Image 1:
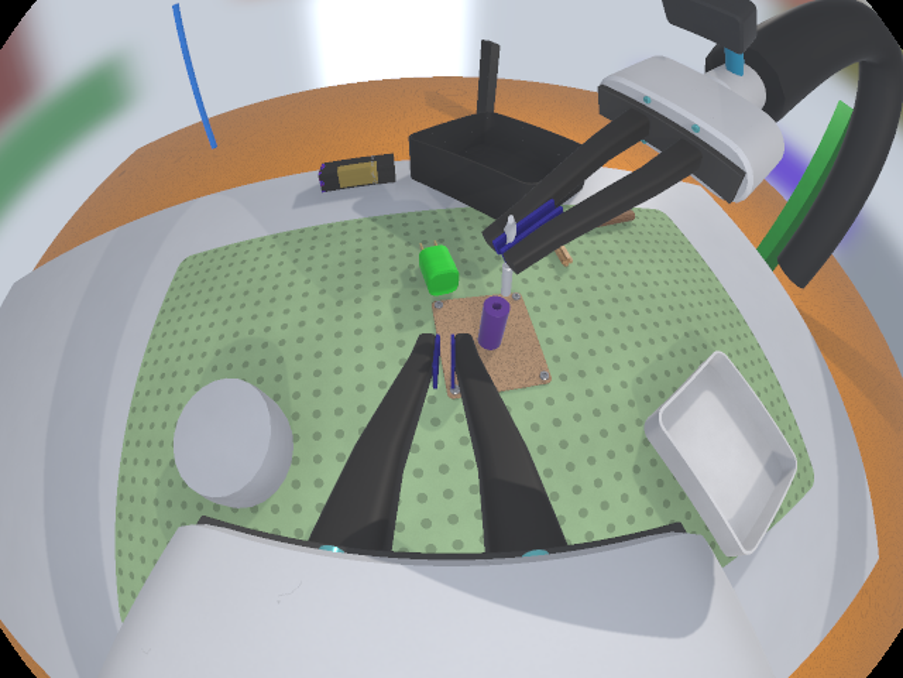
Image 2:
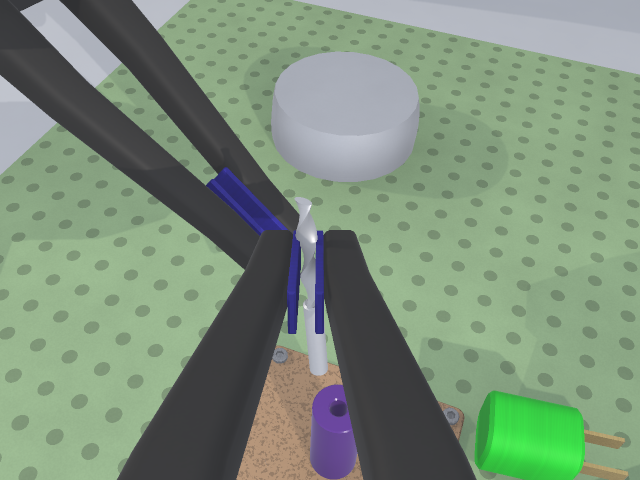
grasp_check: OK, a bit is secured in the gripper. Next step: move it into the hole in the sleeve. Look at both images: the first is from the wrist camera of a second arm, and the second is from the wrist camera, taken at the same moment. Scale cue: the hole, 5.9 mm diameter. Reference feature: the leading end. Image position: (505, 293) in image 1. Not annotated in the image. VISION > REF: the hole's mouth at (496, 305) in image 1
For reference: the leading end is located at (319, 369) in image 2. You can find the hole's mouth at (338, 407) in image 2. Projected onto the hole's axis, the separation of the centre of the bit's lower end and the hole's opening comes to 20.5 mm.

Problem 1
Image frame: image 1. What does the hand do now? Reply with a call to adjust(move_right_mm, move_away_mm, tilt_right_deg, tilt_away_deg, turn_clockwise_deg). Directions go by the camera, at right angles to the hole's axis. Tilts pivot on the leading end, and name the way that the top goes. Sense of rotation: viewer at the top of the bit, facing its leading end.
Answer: adjust(-3.6, 6.5, 4, 12, 0)
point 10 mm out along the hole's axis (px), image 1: (499, 295)
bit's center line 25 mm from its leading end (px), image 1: (507, 268)
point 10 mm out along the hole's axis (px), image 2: (340, 392)
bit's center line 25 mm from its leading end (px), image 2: (313, 309)
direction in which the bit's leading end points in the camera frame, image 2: [0.06, 0.81, 0.59]
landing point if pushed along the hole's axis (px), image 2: (317, 401)
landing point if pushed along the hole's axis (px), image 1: (500, 314)
